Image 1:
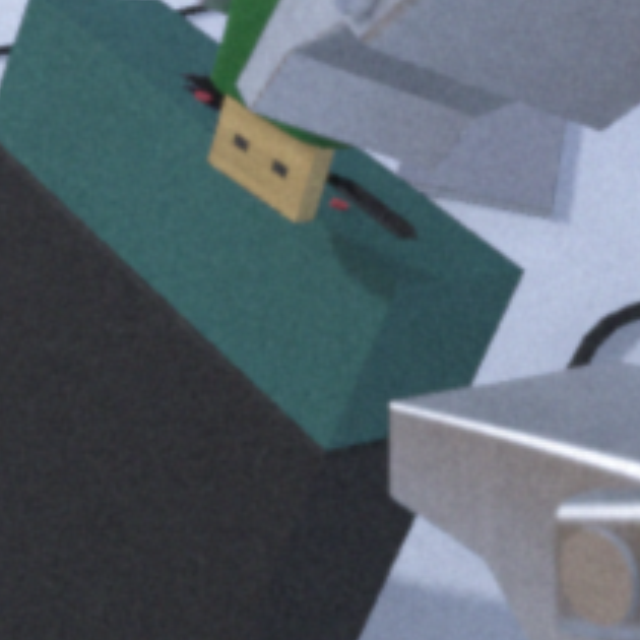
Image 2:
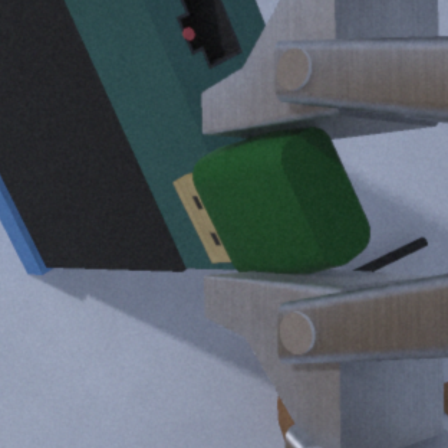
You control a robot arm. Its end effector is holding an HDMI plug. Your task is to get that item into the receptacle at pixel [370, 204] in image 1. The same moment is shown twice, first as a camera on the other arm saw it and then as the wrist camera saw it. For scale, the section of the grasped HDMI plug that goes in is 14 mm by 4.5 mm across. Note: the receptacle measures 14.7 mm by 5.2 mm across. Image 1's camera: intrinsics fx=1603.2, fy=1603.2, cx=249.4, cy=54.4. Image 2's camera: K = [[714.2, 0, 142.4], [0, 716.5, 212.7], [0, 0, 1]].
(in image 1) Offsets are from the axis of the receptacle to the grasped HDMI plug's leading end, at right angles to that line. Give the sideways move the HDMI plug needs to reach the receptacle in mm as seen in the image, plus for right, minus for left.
+11.1 mm
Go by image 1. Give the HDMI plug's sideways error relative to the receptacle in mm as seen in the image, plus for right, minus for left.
-11.1 mm
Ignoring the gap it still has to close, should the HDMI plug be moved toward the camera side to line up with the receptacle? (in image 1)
No
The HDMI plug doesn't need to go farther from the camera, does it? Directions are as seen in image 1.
Yes, it does.
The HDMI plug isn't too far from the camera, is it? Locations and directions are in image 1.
No, it isn't.
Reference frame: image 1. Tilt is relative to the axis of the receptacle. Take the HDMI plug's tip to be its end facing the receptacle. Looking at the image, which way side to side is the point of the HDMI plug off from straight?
Right
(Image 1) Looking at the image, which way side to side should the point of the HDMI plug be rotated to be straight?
Left
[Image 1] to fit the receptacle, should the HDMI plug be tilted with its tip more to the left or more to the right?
left
